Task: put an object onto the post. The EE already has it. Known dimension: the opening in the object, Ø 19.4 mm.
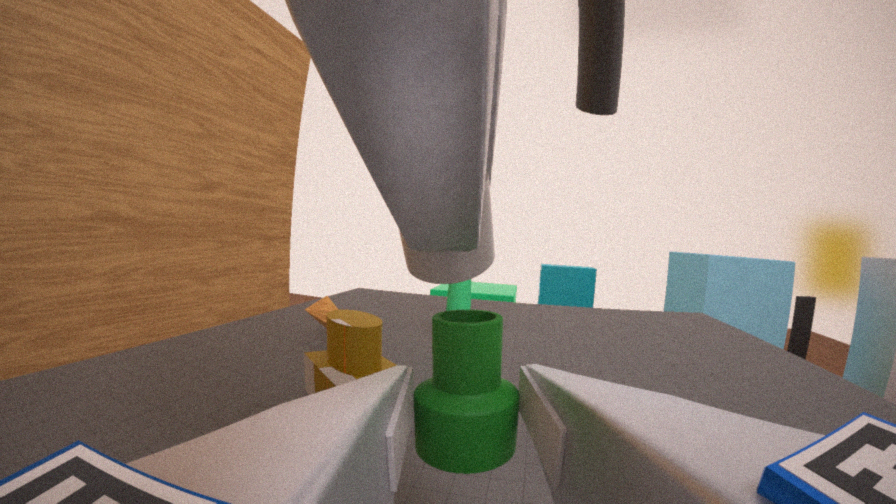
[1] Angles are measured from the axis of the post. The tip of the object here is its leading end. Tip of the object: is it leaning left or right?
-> Right.

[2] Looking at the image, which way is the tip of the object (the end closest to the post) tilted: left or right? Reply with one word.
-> right

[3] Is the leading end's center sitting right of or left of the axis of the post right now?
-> left

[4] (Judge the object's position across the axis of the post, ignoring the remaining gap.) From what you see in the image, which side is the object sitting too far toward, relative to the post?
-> The left

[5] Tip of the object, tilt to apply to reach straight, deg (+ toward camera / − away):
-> 28.8°

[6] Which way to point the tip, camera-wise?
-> Toward the camera.
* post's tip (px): [467, 316]
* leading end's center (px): [450, 258]
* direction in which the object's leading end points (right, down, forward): [0.12, 0.85, 0.51]
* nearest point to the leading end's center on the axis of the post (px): [467, 258]
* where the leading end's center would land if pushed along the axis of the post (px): [450, 315]
